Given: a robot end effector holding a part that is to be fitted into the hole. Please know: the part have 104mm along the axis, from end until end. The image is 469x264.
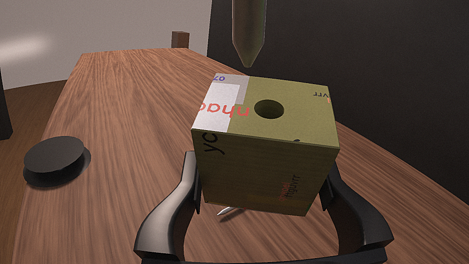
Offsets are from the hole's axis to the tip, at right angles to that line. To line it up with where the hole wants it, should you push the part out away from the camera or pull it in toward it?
Pull in
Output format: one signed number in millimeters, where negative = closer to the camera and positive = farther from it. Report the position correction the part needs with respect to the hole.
-4.3
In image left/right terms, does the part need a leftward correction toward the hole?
No
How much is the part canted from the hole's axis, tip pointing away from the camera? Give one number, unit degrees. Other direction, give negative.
1
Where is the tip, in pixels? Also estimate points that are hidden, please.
(247, 65)
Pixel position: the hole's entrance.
(269, 108)
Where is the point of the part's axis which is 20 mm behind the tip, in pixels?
(249, 9)
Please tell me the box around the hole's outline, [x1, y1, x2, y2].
[254, 99, 284, 119]
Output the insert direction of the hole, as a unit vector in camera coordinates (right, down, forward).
[0.00, 0.71, 0.71]
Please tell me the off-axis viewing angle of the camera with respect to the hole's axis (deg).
51 degrees
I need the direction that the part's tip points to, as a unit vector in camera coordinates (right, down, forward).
[0.01, 0.69, 0.72]
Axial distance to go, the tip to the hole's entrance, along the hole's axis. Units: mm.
14.5 mm
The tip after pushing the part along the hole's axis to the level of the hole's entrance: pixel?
(246, 99)
